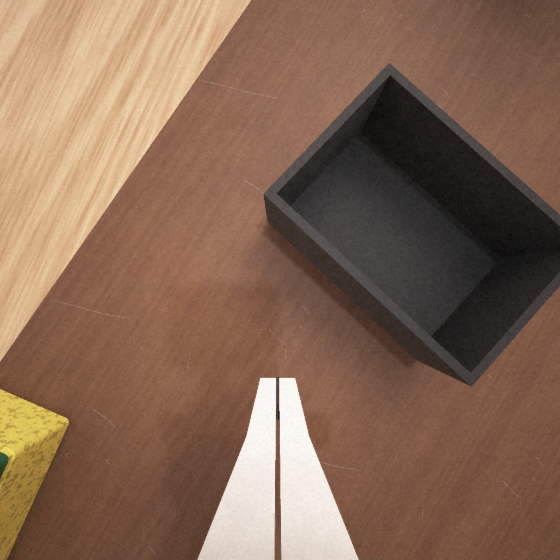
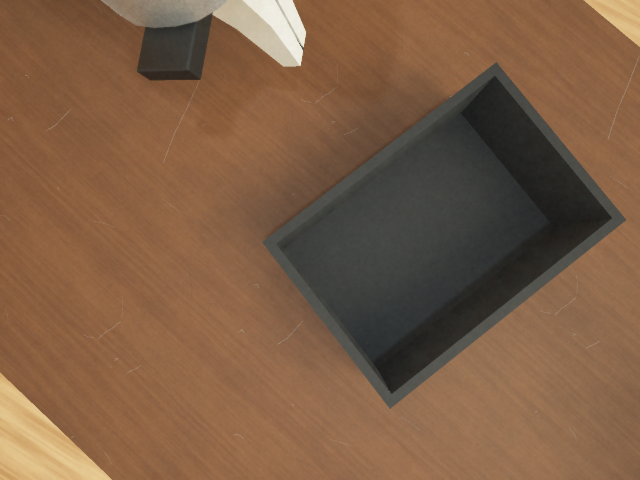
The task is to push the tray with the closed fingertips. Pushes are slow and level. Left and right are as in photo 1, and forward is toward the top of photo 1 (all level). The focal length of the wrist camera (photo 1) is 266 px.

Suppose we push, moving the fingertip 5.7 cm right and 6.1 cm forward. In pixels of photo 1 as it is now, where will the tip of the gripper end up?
(405, 243)

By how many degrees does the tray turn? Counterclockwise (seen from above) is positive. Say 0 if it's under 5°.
0
